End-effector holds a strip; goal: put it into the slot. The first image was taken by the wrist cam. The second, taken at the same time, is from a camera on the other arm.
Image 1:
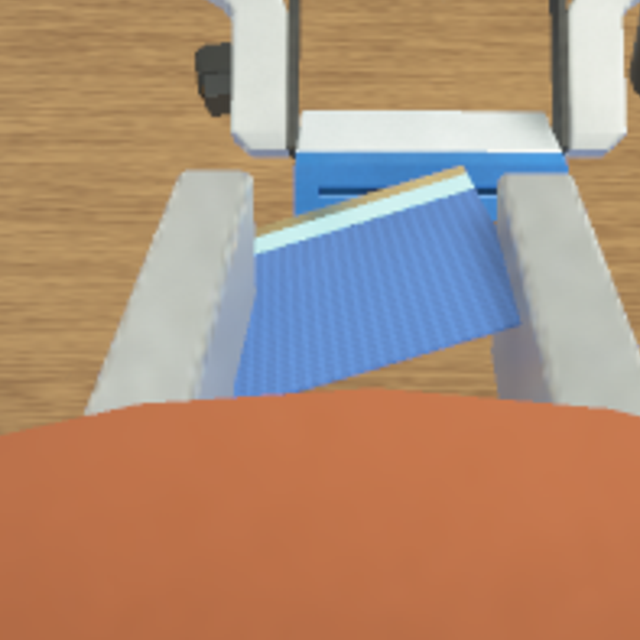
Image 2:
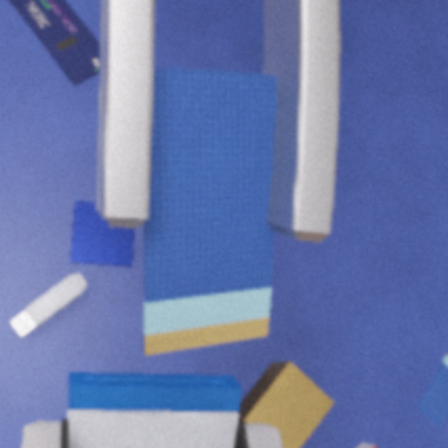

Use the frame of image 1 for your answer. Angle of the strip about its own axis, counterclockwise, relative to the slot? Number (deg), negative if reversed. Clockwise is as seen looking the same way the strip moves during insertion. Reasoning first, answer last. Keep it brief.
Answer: Across its leading end, its midline runs from (249, 231) to (456, 168)
Matched to the slot, that would run from (244, 202) to (460, 198)
So it's rolled about 17° counterclockwise
Answer: +17
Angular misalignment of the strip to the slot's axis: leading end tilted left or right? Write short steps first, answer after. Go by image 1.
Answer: Leading end at (353, 200)
50 mm back along its center line: (387, 361)
If it were straight, that would be at (350, 404)
The difference has a component of 40.5 px right
At about 11.89 px/mm, that's 40.5 / 11.89 = 3.4 mm
Its rear end leans asin(3.4 / 50) = 4° that way, so its leading end points left
Answer: Left
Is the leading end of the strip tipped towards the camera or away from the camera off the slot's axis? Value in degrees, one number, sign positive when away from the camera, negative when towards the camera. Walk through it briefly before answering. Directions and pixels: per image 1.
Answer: If it were straight, the strip would be seen about 20° from end-on
It's seen about 16° from end-on
Its rear end leans 20 - 16 = 4° towards the camera, so its leading end points away from the camera
Answer: +4
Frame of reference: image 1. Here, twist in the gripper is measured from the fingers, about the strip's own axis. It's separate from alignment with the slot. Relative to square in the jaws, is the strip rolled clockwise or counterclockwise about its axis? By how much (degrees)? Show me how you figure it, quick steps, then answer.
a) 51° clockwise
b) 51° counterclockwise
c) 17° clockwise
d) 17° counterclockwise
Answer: Across its leading end, its midline runs from (249, 231) to (456, 168)
Square in the fingers, that would run from (244, 201) to (460, 198)
So it's rolled about 17° counterclockwise
Answer: d
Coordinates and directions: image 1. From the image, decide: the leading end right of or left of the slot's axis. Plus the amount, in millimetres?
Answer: 9.5 mm left
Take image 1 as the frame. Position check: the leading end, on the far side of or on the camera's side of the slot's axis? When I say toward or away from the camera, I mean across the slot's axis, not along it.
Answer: Camera's side
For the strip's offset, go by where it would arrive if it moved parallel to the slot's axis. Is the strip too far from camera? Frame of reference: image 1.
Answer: No
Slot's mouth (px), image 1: (430, 192)
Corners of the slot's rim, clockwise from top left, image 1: (322, 188), (539, 189), (539, 196), (322, 195)
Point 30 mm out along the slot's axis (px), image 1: (444, 289)
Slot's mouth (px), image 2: (155, 380)
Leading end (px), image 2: (209, 344)
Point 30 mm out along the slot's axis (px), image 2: (164, 226)
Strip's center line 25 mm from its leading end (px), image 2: (213, 214)
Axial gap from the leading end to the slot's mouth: 8.1 mm
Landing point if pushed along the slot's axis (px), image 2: (204, 384)
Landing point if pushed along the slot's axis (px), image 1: (353, 177)
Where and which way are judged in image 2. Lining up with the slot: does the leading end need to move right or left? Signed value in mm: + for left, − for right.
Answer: +9.8
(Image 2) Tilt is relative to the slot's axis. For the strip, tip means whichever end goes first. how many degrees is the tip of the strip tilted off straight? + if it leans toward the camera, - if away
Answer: -5°
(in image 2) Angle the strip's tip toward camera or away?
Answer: toward
